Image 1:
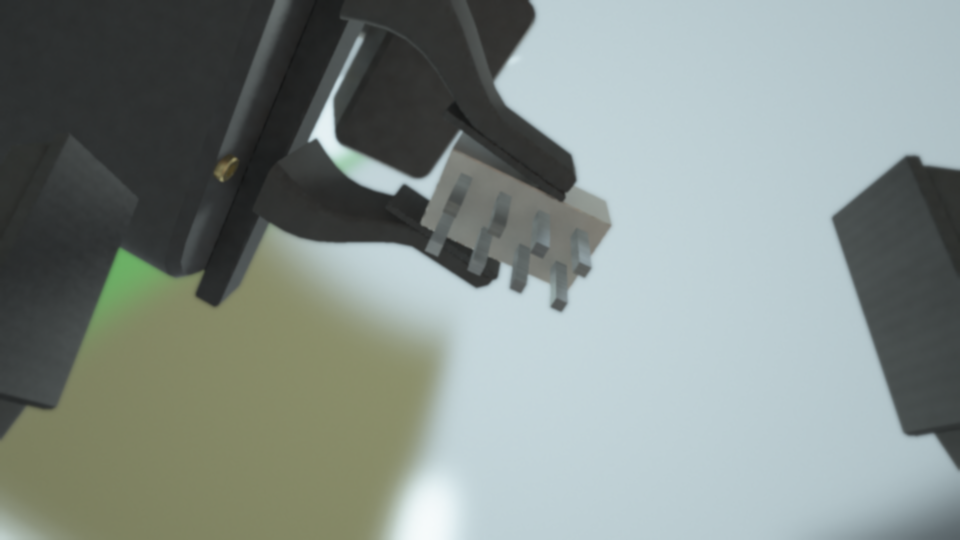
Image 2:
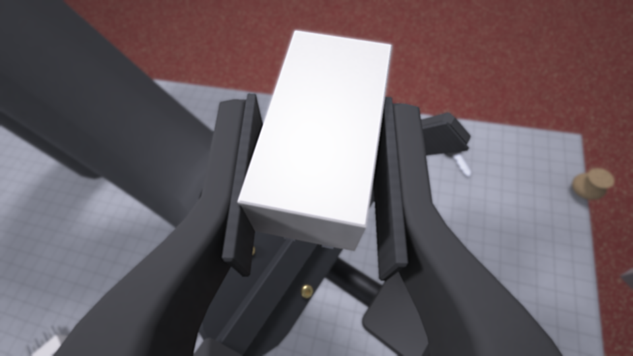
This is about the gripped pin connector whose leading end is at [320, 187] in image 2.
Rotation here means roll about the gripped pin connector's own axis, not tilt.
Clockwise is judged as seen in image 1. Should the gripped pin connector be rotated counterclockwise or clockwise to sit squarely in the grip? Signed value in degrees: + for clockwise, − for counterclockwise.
10.0
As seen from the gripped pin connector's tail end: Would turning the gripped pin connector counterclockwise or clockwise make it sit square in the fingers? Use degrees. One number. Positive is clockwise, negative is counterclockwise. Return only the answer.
-10.0
